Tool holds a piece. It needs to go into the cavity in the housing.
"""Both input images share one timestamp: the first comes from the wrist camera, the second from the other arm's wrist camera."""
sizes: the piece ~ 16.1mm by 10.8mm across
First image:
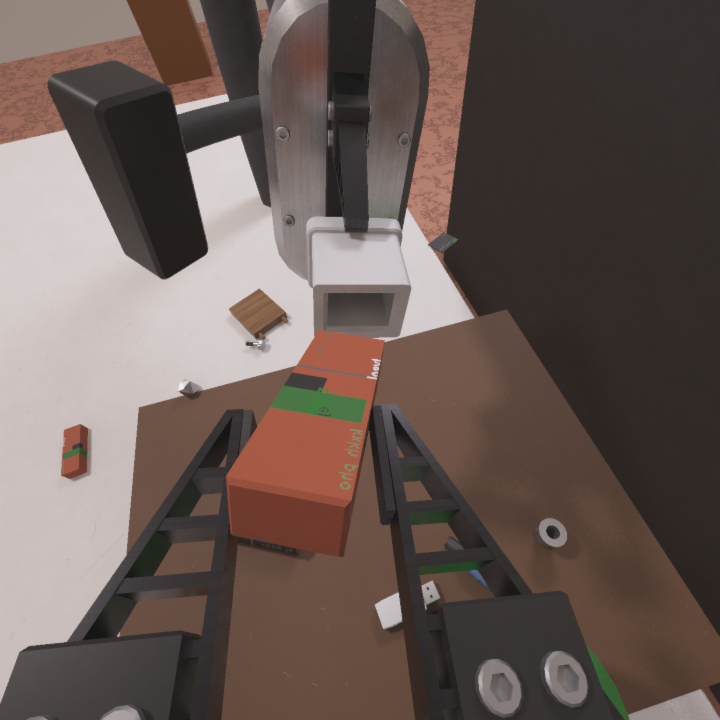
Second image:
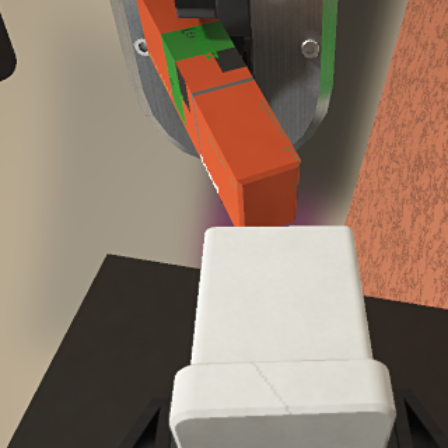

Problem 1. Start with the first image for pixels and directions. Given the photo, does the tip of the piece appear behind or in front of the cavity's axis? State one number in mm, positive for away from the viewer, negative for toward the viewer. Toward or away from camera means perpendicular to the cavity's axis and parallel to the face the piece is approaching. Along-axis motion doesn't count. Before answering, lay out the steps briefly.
The first image: tip at (350, 353), cavity at (360, 313)
The second image: tip at (270, 204), cavity at (281, 290)
Let g be the gap along the axis, d the offset away from the first image's camera, and s the offset to the right in the first image
s ≈ -3.9 mm
In the first image it looks 9.5 mm out along the axis: 0.71 g + 0.71 d + 0.02 s = 9.5
In the second image it looks -1.5 mm across the axis (right is positive): 0.99 d - 0.15 s = -1.5
Solving: g = 15.6 mm, d = -2.1 mm
Answer: -2.1
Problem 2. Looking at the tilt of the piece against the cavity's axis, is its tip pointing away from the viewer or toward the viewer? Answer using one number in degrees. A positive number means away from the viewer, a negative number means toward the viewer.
26
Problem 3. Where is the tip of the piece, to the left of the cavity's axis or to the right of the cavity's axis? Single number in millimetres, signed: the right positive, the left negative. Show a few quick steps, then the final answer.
Tip at (350, 353), cavity at (360, 313)
Gap along the axis ≈ 15.7 mm
Pushed straight in, it lands at (345, 309)
Its miss has a component of 14.1 px to the left
Scale that way ≈ 3.62 px/mm
Offset = 14.1 / 3.62 = 3.9 mm
Answer: -3.9
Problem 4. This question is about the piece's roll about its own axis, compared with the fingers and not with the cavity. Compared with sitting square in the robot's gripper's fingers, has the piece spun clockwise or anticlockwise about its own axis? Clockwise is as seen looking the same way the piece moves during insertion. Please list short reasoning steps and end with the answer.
Across its tip, its midline runs from (320, 349) to (379, 358)
Square in the fingers, that would run from (320, 350) to (379, 356)
So it's rolled about 4° clockwise
Answer: Clockwise
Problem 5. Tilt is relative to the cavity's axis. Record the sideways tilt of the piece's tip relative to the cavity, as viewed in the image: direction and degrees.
Right, 11°
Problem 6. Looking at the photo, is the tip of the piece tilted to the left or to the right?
To the right.
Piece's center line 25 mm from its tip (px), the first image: (328, 410)
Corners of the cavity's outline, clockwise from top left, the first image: (328, 296), (395, 296), (388, 328), (327, 329)
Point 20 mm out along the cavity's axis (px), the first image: (367, 370)
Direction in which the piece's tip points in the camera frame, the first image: [0.14, -0.45, 0.88]
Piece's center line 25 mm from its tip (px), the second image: (214, 100)
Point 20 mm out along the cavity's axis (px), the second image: (279, 208)
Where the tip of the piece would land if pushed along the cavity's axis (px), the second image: (270, 271)
